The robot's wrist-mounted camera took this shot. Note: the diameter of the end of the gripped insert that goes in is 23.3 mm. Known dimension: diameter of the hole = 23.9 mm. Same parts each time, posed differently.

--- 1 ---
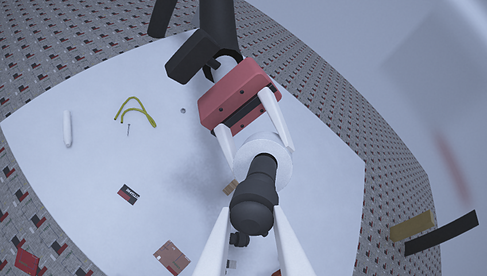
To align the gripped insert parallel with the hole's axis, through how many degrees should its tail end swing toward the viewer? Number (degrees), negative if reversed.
8
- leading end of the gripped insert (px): (263,166)
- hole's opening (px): (264,164)
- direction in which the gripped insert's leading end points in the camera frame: [0.19, -0.38, 0.90]

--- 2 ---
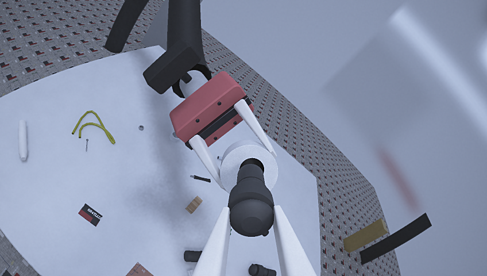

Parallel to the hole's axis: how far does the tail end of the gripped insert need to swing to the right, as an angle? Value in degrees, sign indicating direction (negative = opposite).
6

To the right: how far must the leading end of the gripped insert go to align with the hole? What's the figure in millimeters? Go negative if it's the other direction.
2.9

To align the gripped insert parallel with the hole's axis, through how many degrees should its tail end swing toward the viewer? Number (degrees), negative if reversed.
5
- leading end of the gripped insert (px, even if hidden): (250,175)
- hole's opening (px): (251,170)
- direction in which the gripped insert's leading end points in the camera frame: [0.02, -0.25, 0.97]

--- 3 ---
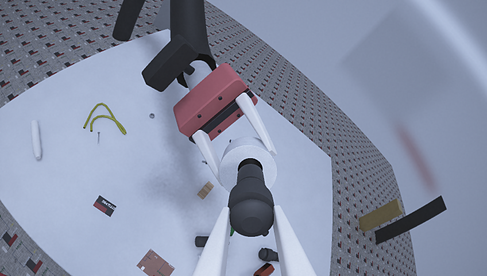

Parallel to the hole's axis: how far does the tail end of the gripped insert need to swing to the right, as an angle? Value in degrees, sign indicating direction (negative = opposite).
0

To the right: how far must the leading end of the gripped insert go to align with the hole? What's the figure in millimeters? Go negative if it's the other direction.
0.0

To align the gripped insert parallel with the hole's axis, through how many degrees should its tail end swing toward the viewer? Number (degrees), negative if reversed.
0
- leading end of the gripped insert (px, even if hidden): (250,175)
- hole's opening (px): (250,169)
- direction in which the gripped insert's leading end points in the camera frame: [0.02, -0.25, 0.97]

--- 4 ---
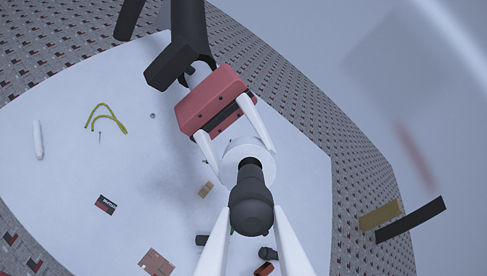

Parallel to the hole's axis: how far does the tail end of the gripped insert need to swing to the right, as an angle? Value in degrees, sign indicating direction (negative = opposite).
0

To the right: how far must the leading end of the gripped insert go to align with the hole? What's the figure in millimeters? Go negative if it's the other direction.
-0.1

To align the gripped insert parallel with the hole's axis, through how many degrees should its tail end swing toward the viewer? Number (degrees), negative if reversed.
0
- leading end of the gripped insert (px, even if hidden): (250,175)
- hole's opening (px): (250,168)
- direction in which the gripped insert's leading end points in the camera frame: [0.02, -0.25, 0.97]

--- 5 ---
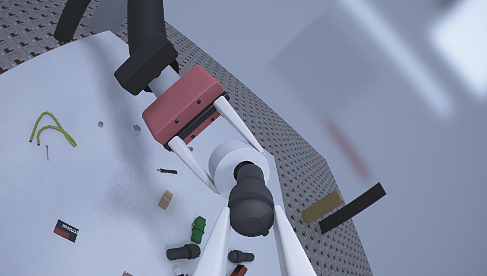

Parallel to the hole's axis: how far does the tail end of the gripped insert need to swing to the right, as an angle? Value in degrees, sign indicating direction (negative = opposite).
19

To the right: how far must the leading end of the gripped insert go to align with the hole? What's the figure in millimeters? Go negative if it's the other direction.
-0.1

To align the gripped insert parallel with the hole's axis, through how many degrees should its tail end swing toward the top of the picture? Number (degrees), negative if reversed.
1
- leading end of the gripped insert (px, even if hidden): (250,175)
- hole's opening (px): (245,172)
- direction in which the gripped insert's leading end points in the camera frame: [0.02, -0.25, 0.97]
